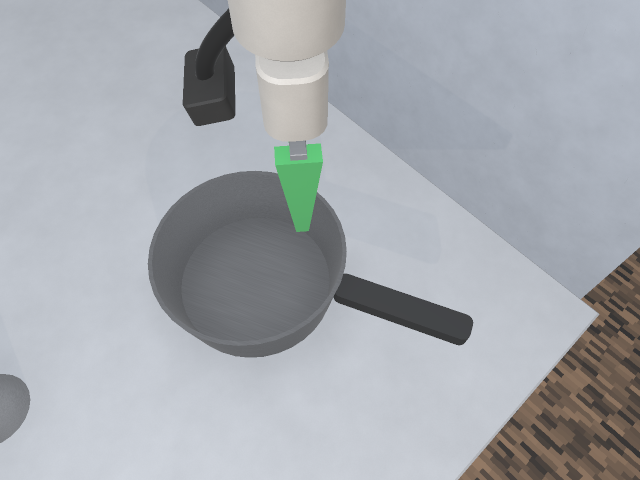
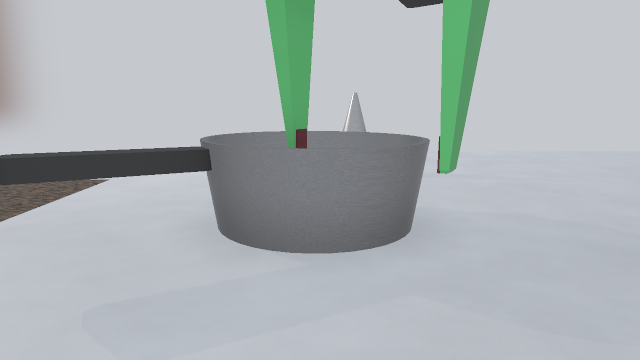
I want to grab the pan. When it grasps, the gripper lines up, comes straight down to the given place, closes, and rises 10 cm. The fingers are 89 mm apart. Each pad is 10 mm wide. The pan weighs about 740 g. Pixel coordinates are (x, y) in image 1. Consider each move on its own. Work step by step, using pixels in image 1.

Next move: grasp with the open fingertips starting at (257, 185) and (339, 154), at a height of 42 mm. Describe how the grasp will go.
Way in: a finger hits the pan at (254, 172).
Answer: A finger hits the pan on the way in.

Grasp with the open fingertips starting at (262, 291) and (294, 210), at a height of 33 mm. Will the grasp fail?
Way in: a finger hits the pan at (300, 193).
Answer: Yes.
